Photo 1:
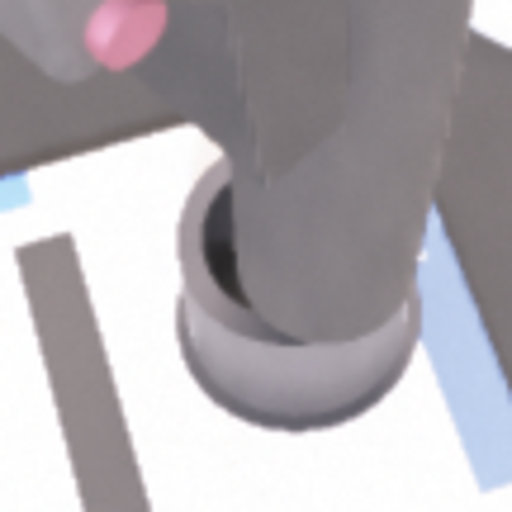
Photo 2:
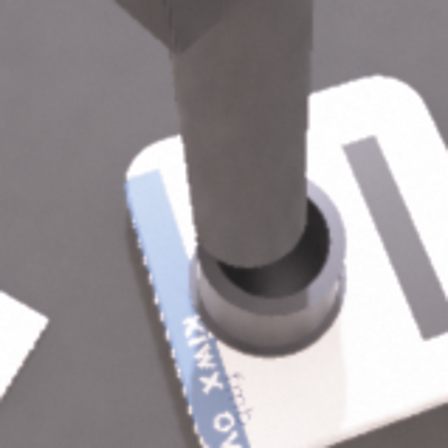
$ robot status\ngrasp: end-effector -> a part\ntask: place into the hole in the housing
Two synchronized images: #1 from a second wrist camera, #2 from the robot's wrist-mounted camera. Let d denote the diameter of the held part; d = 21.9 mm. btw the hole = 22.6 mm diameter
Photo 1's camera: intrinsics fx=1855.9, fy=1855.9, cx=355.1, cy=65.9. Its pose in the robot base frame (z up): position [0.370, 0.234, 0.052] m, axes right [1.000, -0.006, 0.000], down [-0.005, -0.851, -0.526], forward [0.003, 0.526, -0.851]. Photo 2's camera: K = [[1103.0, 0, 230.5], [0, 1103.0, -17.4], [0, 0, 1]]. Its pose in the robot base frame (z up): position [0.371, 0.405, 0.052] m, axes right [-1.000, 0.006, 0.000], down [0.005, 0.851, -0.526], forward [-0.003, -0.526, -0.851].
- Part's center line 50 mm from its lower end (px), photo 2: (241, 60)
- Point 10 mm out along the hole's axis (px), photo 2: (272, 221)
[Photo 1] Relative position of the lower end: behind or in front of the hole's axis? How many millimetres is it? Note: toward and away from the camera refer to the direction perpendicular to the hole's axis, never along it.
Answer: In front, 4 mm
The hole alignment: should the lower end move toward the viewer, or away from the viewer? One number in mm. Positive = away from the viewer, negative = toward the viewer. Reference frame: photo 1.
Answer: 4
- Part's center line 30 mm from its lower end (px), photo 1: (333, 166)
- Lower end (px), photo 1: (327, 255)
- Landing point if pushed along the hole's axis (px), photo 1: (327, 265)
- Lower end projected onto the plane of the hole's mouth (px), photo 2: (248, 218)
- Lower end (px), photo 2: (248, 213)
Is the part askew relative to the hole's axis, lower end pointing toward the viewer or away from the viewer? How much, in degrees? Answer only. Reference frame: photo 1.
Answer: Away, 8 deg
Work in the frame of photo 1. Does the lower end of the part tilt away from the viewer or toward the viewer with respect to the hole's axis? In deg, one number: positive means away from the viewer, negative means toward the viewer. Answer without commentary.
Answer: 8
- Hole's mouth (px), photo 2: (271, 239)
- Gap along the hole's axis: 3 mm
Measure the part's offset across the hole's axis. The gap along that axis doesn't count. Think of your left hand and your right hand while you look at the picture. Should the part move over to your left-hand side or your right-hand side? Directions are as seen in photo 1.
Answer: It should move over to the left-hand side.
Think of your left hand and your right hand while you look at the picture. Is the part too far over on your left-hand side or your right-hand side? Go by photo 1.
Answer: It's too far over on the right-hand side.
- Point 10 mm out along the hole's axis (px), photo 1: (290, 197)
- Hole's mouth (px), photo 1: (293, 235)
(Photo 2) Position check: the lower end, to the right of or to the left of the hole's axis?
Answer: Left
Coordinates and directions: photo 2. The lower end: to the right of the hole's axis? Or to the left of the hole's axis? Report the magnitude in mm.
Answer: Left, 5 mm
